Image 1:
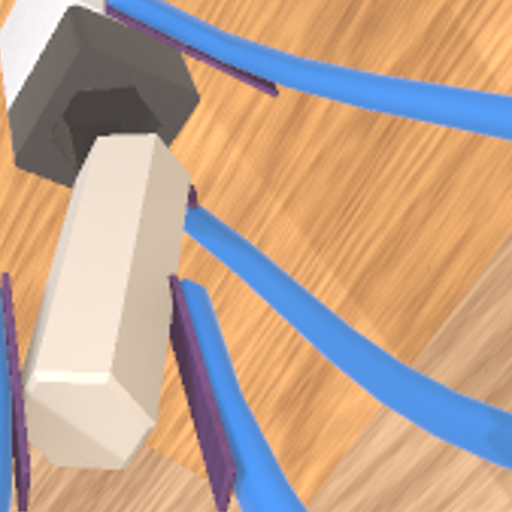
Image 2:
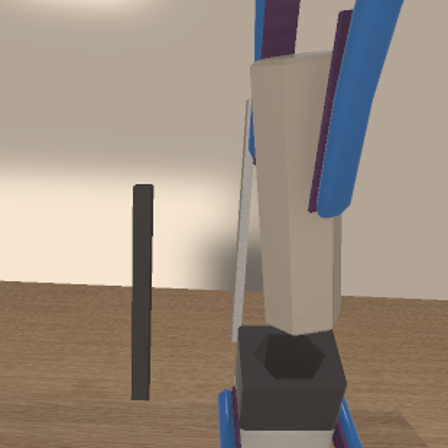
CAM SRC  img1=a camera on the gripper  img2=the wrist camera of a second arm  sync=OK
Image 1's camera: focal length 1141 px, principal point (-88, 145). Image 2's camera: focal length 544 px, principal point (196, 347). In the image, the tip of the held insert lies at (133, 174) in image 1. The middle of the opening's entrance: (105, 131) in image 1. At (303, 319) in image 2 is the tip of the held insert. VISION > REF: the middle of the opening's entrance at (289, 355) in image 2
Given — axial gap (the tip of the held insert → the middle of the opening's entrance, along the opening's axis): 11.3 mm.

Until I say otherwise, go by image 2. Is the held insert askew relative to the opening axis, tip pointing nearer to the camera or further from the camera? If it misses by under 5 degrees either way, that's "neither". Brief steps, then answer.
If it were straight, the held insert would be seen about 50° from end-on
It's seen about 63° from end-on
Its back end leans 63 - 50 = 13° further from the camera, so its tip points nearer to the camera
Answer: nearer
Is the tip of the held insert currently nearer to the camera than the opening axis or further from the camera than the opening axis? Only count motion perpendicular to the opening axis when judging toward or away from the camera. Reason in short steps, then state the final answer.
Image 2: tip at (303, 319), opening at (289, 355)
Image 1: tip at (133, 174), opening at (105, 131)
Let g be the gap along the axis, d the offset away from image 2's camera, and s the offset to the right in image 2
s ≈ 1.5 mm
In image 2 it looks 7.2 mm out along the axis: 0.72 g + 0.69 d - 0.01 s = 7.2
In image 1 it looks 6.4 mm out along the axis: 0.54 g - 0.7 d - 0.47 s = 6.4
Solving: g = 11.4 mm, d = -1.4 mm
Answer: nearer
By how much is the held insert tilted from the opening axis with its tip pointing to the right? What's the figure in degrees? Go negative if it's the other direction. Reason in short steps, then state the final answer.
Tip at (303, 319)
30 mm back along its center line: (299, 161)
If it were straight, that would be at (328, 175)
The difference has a component of 32.1 px to the left
At about 6.19 px/mm, that's 32.1 / 6.19 = 5.2 mm
Its back end leans asin(5.2 / 30) = 10° that way, so its tip points to the right
Answer: 10
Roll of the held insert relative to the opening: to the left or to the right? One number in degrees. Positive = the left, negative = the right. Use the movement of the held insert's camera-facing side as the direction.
-7
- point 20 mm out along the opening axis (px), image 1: (128, 215)
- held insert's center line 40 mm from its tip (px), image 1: (88, 384)
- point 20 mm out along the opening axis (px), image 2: (302, 278)
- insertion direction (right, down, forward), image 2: [0.00, 0.72, 0.69]
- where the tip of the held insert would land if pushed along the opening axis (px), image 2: (296, 360)
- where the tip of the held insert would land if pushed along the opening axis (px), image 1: (120, 129)
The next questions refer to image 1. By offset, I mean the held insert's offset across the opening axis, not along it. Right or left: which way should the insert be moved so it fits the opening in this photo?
left
